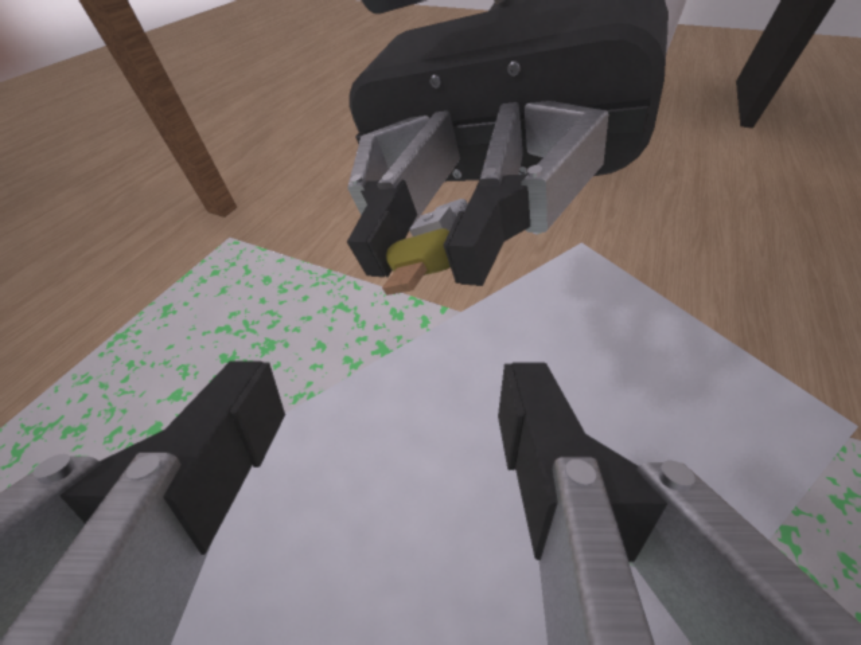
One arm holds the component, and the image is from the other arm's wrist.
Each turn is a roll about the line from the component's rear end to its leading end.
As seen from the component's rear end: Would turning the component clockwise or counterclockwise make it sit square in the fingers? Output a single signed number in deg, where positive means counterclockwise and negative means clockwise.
17
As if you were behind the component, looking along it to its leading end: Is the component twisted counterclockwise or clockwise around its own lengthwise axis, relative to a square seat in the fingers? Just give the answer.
Clockwise
